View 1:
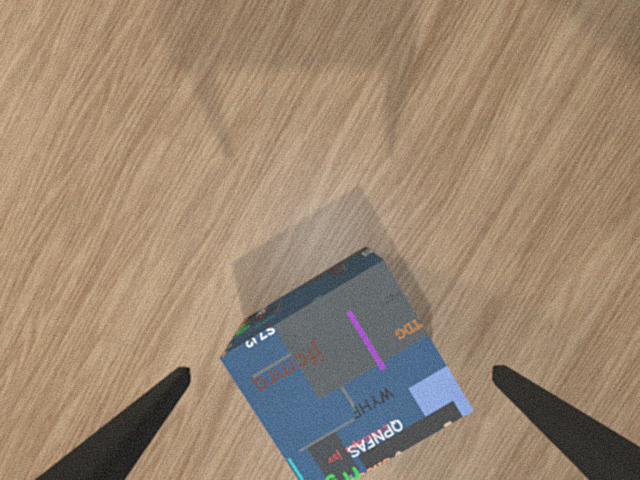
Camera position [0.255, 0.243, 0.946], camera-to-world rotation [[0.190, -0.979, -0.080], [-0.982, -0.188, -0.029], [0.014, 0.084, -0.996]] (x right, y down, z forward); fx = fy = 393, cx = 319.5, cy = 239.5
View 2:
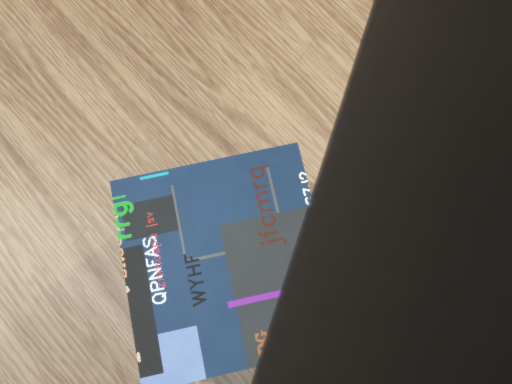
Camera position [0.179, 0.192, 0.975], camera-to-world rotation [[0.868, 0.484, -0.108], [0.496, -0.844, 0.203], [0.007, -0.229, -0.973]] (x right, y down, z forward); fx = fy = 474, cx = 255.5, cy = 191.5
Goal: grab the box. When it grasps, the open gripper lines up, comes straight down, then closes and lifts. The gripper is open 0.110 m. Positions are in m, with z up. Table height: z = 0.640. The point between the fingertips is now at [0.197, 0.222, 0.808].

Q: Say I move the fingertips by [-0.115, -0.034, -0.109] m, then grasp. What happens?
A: It slips out as the fingers close.

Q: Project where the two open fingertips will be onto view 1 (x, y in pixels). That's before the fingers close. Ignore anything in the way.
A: [264, 479] and [429, 477]

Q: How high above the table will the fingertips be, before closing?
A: 0.059 m

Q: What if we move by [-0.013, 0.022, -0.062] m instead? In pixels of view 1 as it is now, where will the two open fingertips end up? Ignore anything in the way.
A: [181, 340] and [392, 339]

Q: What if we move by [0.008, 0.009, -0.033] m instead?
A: [196, 321] and [442, 320]

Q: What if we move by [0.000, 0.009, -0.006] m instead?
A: [171, 363] and [462, 361]

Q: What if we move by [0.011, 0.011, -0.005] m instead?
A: [171, 336] and [465, 334]
